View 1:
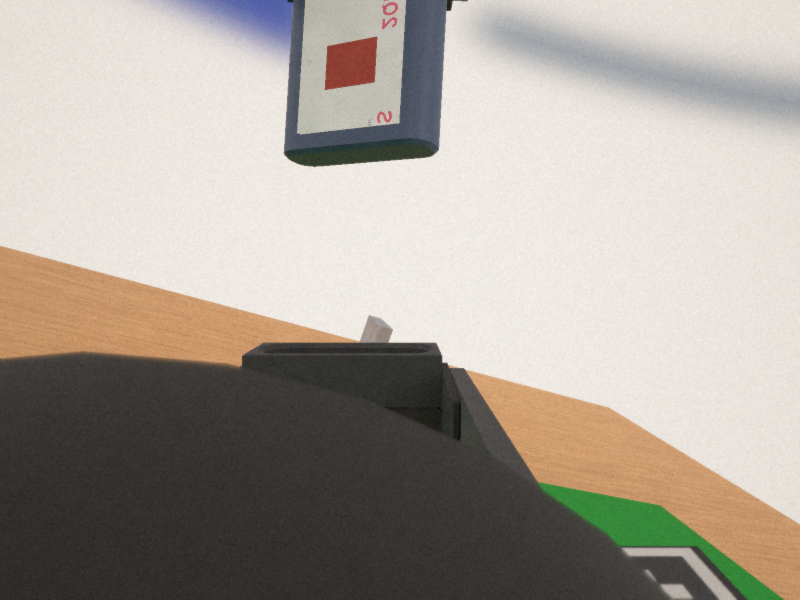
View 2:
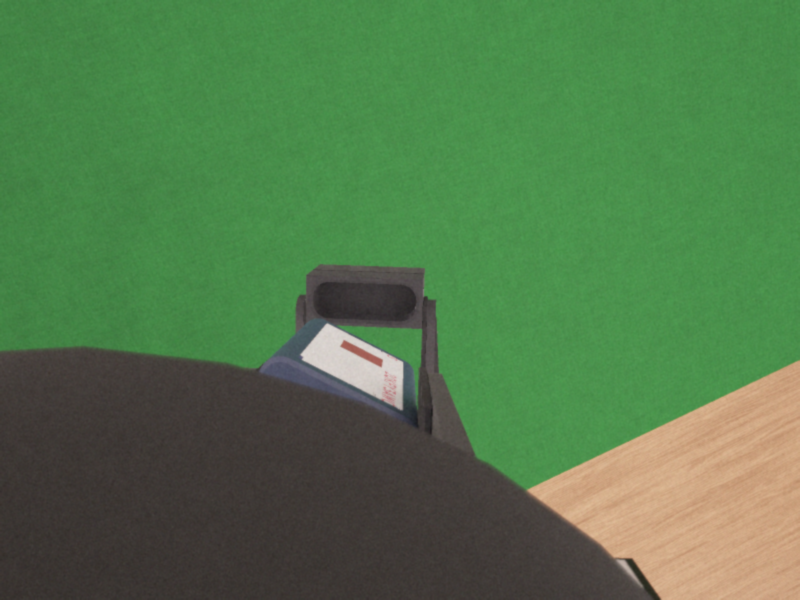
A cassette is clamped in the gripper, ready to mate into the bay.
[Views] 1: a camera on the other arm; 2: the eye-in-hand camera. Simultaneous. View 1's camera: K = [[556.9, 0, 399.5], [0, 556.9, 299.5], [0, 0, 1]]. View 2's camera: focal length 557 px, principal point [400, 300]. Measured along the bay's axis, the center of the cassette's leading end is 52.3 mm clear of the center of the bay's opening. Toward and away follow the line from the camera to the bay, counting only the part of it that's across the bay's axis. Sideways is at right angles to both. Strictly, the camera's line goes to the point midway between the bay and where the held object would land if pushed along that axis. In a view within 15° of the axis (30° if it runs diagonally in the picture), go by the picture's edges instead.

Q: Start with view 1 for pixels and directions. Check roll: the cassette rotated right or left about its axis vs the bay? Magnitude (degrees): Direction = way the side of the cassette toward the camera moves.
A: 26 deg left

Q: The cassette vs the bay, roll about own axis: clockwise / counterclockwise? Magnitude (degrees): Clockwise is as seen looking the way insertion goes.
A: 26 deg clockwise

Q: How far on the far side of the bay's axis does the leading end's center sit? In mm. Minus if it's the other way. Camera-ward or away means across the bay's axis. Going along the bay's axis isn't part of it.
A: -8.4

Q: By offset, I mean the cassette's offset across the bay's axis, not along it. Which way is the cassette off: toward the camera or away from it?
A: Toward the camera, 8.4 mm.

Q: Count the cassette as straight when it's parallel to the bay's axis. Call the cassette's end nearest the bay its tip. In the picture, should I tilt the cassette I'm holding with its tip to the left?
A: No

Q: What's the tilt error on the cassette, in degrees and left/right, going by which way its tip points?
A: 4° left

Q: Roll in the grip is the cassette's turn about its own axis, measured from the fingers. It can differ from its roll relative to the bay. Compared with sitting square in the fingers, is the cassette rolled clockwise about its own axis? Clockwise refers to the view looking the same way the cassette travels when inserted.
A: Yes

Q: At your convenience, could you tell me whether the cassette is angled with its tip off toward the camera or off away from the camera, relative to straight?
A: Toward
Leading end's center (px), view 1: [358, 156]
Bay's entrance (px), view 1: [346, 347]
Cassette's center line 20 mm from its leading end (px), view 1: [362, 82]
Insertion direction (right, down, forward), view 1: [0.00, 1.00, 0.07]
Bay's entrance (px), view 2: [364, 302]
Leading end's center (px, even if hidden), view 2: [357, 356]
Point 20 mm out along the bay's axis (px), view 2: [357, 313]
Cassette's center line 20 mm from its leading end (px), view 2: [352, 370]
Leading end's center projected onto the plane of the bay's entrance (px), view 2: [373, 320]
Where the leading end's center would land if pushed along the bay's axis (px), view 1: [359, 352]

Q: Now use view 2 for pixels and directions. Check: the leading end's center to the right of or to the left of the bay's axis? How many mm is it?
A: 7.3 mm right
